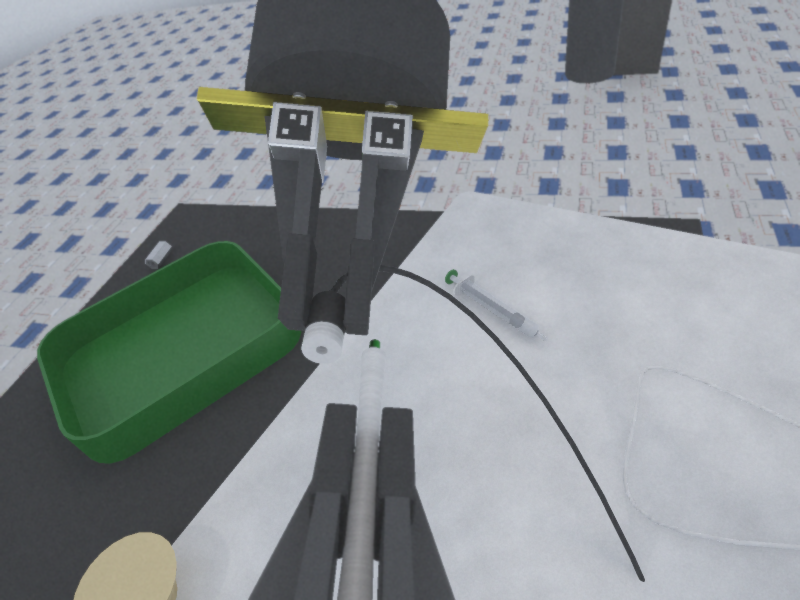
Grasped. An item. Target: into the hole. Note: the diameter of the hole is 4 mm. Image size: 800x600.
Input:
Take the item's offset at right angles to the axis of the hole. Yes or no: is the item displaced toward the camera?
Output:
Yes

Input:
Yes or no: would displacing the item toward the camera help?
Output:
No

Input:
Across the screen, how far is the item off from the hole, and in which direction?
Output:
17 mm to the right

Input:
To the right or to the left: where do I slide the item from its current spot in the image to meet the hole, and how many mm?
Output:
To the left, 17 mm
